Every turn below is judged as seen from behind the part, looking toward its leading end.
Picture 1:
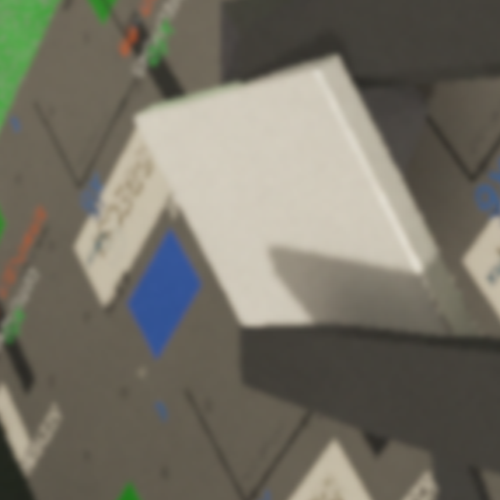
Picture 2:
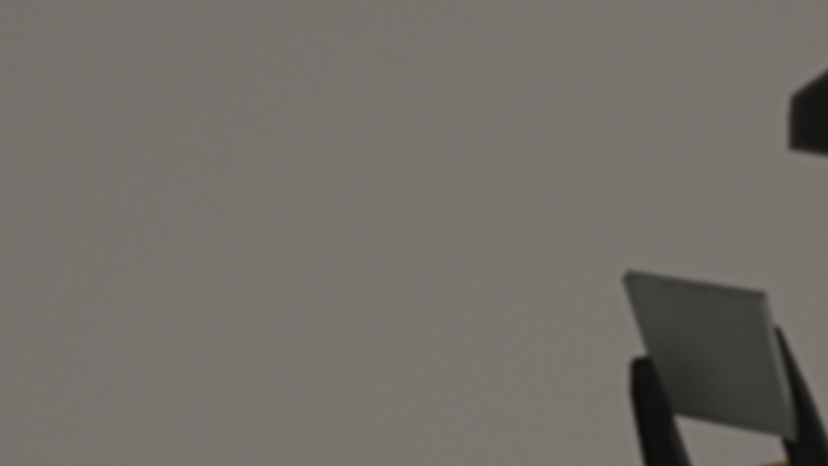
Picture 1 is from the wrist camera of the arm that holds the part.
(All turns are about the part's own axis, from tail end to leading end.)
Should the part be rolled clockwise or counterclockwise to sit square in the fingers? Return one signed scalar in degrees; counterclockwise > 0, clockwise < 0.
-29
